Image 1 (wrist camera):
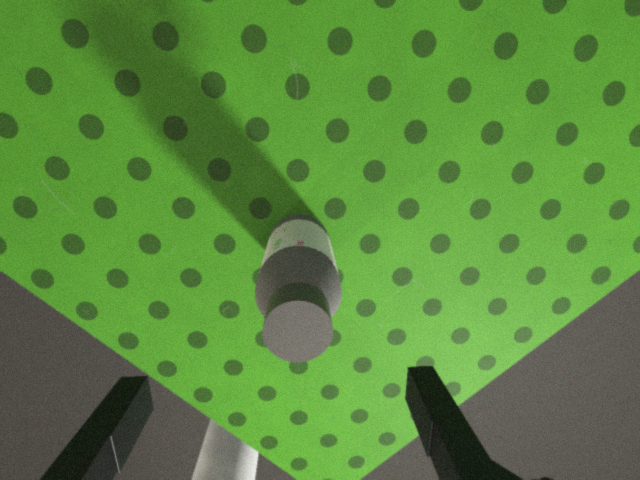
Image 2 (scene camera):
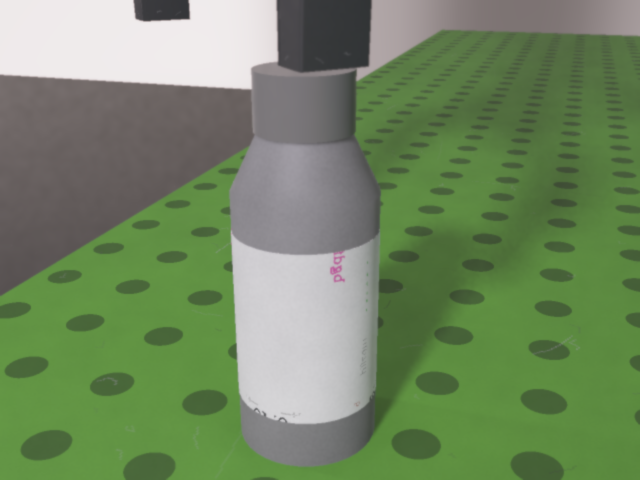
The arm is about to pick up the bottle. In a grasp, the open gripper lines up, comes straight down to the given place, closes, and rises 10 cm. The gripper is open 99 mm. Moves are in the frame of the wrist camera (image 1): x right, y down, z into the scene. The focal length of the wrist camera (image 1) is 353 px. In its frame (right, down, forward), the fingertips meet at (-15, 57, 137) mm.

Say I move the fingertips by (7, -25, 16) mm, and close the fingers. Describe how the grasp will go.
It's held firmly, and lifts cleanly.

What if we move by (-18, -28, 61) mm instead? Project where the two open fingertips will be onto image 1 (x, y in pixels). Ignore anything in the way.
(170, 294) and (348, 290)

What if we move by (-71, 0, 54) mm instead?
(66, 348) and (252, 342)
